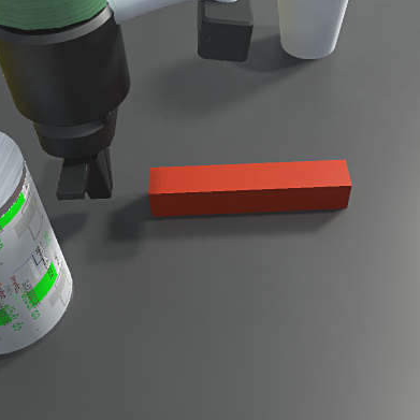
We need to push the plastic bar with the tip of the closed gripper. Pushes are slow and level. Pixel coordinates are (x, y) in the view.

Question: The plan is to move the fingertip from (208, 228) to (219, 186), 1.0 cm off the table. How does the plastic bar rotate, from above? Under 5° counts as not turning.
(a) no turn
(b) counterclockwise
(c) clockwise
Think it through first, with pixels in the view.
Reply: In the view, it goes mostly up.
The center of mass is at (249, 188).
The push's line passes left of the center of mass.
Pushing up, left of the center of mass, turns it clockwise.
Answer: c
